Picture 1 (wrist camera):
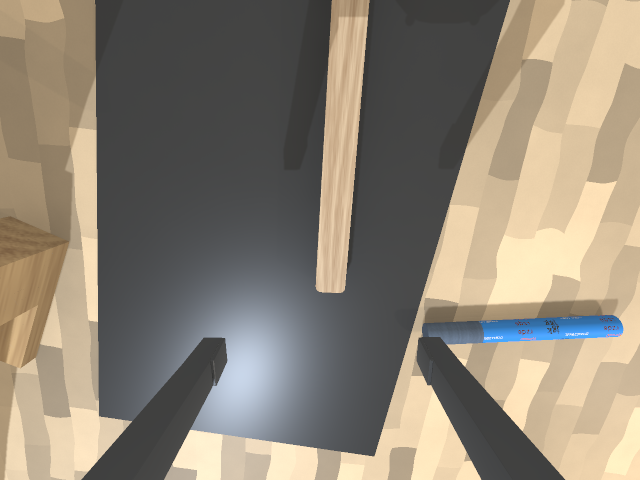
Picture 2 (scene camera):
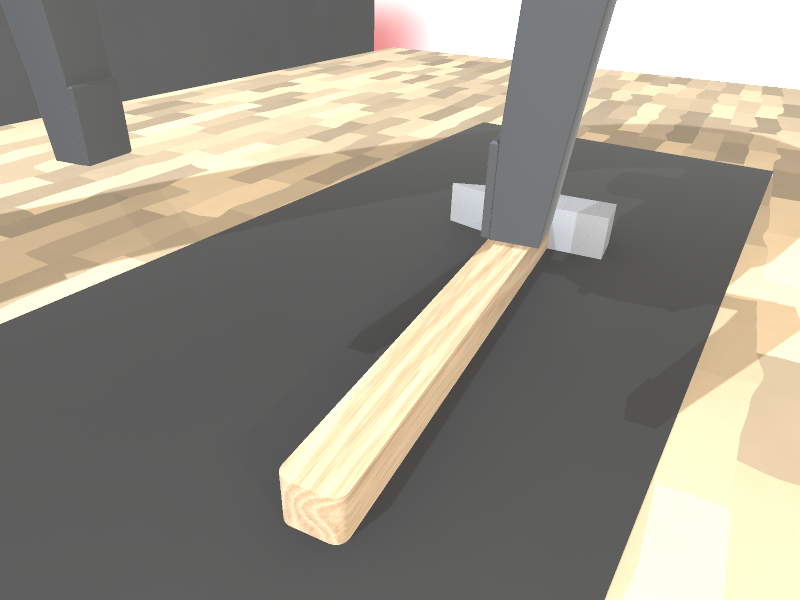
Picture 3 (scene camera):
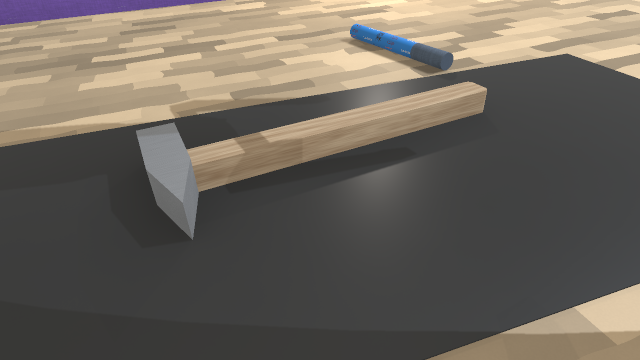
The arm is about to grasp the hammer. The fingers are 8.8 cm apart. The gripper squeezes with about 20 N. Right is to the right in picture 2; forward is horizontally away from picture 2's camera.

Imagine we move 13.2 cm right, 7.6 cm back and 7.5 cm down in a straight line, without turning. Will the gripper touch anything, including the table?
No
